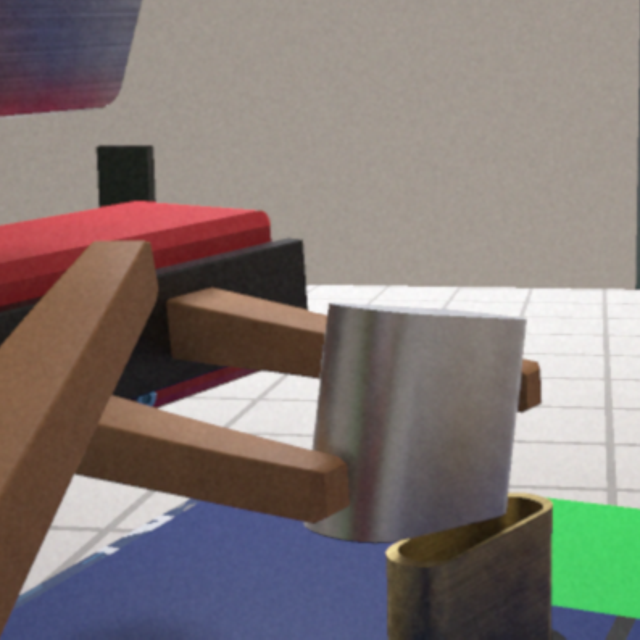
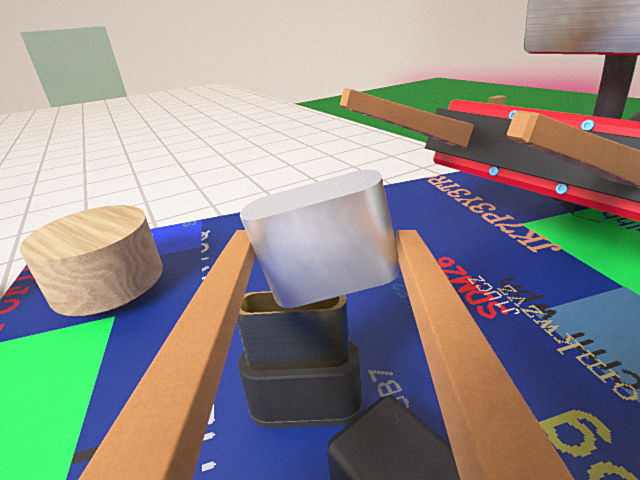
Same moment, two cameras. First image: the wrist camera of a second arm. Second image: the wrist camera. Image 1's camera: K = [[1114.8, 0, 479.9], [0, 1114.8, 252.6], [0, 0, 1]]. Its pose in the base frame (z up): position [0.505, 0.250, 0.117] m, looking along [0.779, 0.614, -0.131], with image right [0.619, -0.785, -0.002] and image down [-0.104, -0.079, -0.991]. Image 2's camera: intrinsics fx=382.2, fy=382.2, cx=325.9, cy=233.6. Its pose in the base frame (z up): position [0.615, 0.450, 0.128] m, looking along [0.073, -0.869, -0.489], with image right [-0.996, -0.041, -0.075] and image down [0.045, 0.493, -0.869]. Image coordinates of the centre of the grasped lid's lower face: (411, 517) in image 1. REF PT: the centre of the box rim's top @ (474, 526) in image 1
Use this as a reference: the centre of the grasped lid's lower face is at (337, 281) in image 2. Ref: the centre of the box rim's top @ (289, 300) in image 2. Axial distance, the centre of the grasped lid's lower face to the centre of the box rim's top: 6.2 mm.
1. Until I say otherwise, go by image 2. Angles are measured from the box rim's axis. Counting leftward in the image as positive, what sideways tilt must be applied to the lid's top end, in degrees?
-11°
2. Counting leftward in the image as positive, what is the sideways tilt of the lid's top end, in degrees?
11°
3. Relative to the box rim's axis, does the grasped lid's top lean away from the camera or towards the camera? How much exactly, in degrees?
away, 1°
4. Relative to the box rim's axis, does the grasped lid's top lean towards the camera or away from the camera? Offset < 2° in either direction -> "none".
none
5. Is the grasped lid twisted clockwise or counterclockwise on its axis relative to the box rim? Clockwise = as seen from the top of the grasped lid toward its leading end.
counterclockwise
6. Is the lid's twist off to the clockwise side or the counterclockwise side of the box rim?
counterclockwise
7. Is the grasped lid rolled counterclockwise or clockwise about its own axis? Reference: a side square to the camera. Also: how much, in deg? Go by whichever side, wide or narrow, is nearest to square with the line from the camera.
clockwise, 5°
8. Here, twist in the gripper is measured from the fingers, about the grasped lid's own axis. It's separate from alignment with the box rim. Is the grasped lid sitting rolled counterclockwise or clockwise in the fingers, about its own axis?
counterclockwise
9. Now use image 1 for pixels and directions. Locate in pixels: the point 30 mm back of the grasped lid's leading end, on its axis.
(434, 313)
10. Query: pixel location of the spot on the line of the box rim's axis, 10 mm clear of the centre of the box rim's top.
(474, 465)
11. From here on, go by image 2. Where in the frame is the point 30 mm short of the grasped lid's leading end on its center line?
(310, 194)
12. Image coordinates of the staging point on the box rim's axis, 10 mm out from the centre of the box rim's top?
(285, 275)
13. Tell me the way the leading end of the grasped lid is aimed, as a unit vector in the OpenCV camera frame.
[0.26, 0.84, 0.47]
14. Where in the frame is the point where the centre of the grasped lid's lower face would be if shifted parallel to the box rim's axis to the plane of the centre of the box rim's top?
(338, 297)
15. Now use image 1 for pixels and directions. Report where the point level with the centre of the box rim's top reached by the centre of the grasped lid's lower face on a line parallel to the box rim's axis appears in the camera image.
(412, 558)
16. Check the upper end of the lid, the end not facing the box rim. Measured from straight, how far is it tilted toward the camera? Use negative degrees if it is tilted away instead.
-8°
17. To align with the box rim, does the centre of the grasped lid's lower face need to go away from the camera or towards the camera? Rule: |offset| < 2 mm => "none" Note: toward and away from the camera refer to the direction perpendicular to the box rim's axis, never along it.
away
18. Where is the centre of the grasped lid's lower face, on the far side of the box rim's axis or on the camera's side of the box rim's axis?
camera's side
